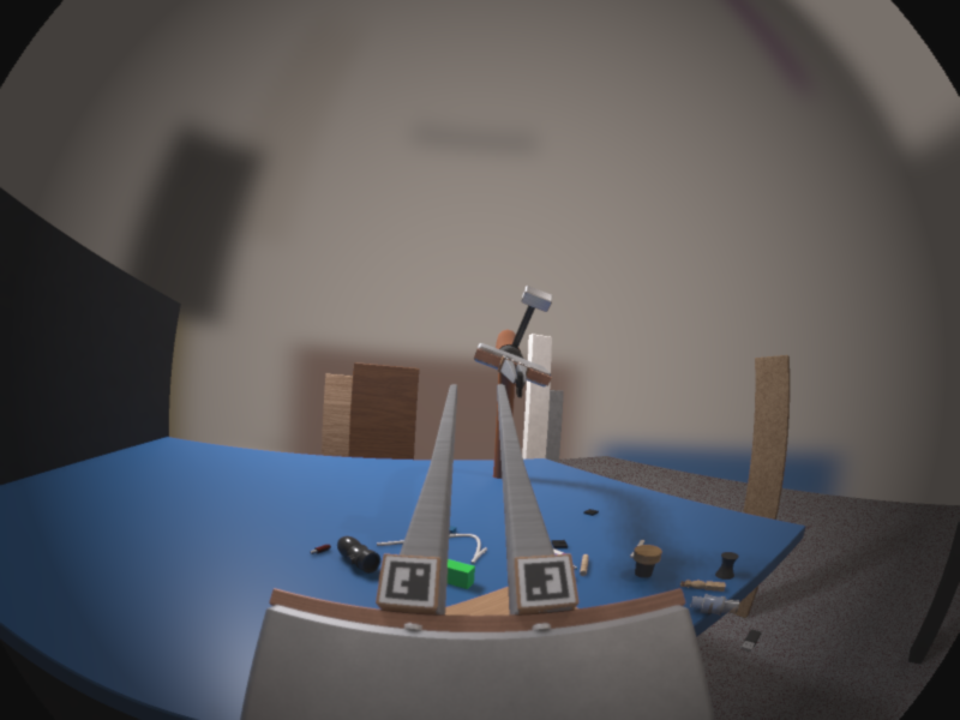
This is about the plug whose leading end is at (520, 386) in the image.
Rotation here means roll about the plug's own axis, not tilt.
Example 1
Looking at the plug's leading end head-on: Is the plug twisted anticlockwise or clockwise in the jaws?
anticlockwise

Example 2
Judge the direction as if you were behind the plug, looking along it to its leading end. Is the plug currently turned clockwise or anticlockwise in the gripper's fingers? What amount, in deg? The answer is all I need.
clockwise, 17.5 deg

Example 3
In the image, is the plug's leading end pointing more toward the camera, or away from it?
toward
